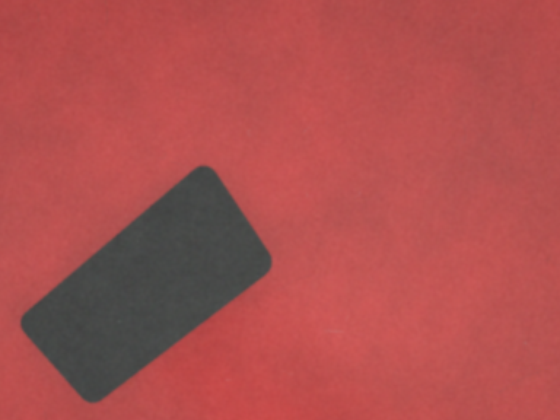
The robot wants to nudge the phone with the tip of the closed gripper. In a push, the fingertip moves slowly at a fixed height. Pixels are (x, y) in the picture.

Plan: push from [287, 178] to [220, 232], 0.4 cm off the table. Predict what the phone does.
It slides along with almost no turn.
